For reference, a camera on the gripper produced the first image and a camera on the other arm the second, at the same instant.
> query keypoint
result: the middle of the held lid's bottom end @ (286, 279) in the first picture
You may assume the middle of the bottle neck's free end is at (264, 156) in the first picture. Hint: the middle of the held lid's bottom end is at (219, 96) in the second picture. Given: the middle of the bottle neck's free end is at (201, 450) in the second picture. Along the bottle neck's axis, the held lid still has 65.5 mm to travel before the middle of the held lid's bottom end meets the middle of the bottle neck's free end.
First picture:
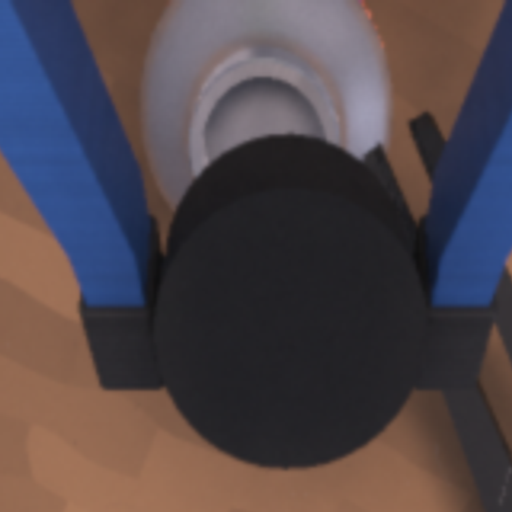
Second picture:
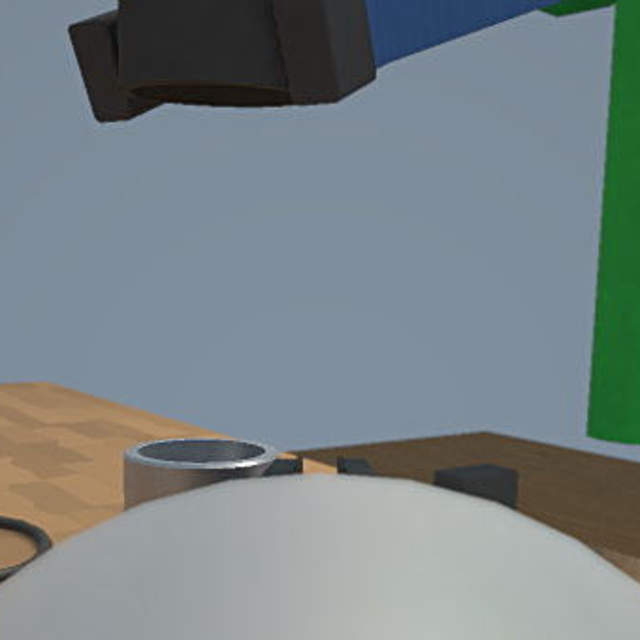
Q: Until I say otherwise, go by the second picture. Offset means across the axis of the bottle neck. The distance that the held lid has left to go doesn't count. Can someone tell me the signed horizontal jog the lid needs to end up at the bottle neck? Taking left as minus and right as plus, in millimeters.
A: -3 mm
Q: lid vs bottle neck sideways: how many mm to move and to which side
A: 3 mm, left
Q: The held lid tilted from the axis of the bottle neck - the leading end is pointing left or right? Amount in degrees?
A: 0 degrees
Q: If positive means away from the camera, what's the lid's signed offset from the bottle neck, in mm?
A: -3 mm
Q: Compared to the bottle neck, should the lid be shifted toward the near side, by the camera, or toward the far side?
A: Toward the far side, 3 mm.
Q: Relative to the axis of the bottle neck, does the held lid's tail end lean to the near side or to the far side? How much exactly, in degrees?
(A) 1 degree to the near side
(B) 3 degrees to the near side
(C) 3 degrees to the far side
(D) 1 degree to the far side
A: B
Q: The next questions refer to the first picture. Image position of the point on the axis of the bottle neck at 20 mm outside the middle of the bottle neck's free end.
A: (262, 186)
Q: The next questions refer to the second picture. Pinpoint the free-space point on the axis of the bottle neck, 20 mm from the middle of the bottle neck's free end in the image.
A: (201, 347)
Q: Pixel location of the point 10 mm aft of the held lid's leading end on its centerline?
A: (219, 37)
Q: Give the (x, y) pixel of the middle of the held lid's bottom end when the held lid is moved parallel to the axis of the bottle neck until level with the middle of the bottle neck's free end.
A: (219, 453)
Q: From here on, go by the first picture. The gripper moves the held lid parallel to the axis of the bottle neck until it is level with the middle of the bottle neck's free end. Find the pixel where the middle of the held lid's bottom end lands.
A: (286, 157)
